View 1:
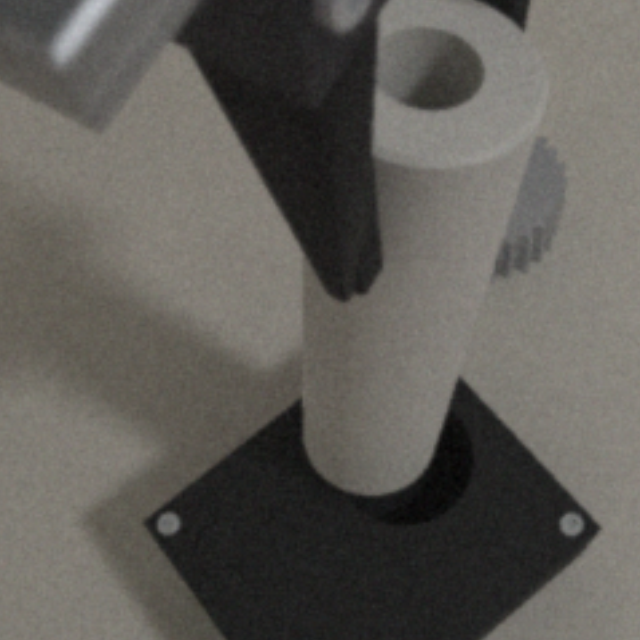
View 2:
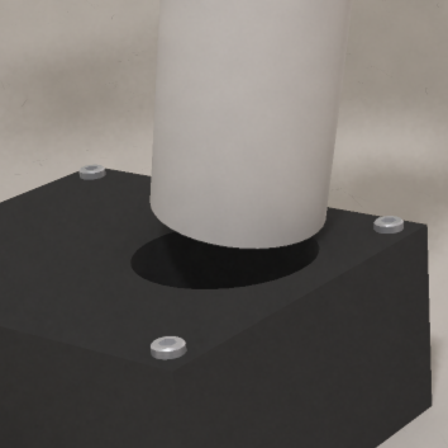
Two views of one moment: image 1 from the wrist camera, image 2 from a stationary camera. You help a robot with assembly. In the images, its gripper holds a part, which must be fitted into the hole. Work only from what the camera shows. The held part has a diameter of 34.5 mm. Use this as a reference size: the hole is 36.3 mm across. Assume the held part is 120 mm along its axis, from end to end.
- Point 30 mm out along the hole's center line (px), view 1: [397, 422]

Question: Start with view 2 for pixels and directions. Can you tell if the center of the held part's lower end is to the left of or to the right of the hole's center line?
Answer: Right

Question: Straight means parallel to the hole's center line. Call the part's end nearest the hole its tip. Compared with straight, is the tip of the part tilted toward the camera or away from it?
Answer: The tip is tilted 7.6° away from the camera.

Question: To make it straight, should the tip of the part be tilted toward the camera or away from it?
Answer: The tip should be tilted 7.6° toward the camera.
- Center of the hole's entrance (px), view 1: [404, 457]
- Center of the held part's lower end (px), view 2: [238, 207]
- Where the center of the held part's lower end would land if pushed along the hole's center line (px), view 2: [241, 235]
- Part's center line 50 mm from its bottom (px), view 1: [385, 332]
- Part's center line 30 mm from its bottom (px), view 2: [251, 58]
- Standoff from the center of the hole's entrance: 5.9 mm

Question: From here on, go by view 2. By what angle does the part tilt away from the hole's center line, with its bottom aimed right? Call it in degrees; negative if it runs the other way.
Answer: -9.1
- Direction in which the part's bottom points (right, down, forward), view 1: [-0.06, 0.45, 0.89]
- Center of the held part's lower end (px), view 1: [369, 433]
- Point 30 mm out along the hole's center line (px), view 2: [210, 98]
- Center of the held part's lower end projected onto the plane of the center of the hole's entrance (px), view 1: [371, 439]

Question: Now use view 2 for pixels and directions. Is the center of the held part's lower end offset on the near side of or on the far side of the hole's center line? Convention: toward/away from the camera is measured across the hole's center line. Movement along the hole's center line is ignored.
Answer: Far side
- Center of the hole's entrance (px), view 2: [225, 253]
